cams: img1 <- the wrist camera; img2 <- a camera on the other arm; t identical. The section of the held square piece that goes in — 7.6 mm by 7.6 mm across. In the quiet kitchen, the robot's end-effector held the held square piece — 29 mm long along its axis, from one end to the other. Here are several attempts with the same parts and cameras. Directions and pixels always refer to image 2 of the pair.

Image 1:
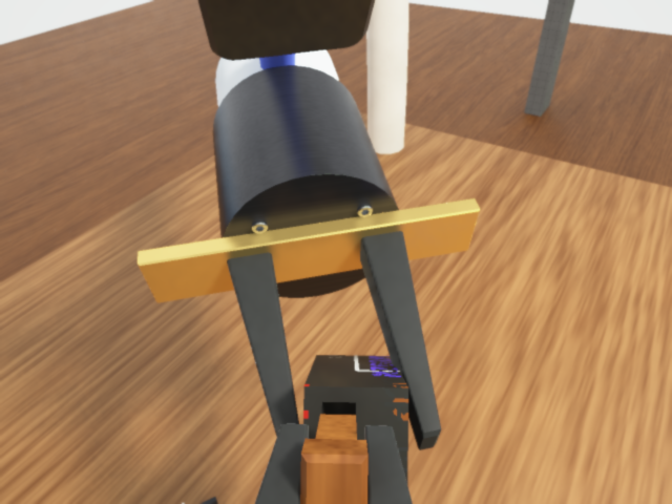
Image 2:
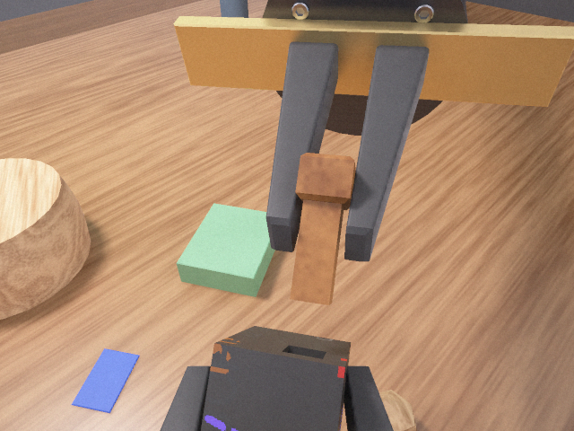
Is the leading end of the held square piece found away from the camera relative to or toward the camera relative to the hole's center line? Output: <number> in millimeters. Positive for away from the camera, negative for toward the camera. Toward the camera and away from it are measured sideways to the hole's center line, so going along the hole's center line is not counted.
0.0
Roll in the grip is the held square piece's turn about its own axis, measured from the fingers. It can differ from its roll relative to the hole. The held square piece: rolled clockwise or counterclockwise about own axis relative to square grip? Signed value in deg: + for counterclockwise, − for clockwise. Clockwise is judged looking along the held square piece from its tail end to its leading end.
0.0
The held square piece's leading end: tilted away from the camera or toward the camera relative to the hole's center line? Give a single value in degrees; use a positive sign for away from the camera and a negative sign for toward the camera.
0.0
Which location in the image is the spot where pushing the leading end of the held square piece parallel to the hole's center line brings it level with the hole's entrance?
(304, 351)

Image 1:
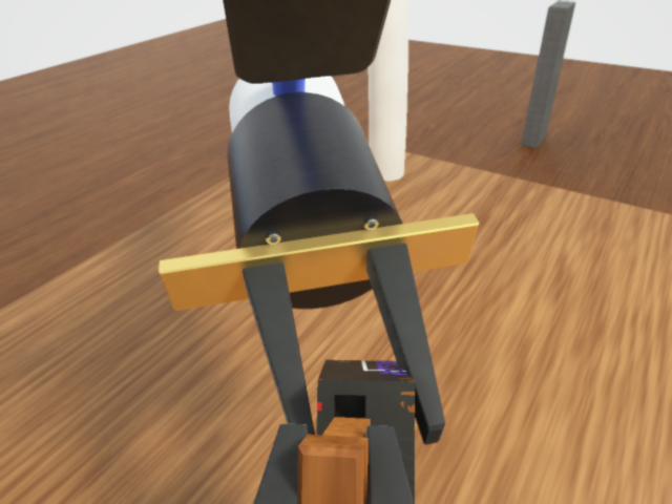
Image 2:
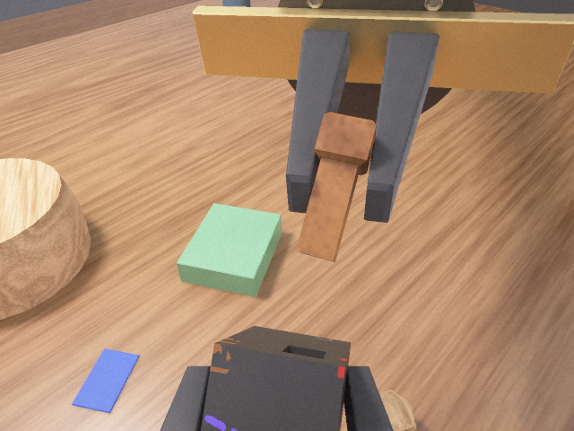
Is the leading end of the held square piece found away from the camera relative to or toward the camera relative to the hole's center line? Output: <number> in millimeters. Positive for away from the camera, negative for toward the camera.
1.4
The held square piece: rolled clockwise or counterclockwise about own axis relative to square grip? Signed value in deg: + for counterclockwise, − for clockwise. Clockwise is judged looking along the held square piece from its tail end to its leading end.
0.0
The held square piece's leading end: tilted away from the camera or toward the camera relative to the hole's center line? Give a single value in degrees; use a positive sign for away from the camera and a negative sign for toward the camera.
0.6
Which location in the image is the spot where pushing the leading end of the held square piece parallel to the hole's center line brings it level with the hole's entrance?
(303, 350)
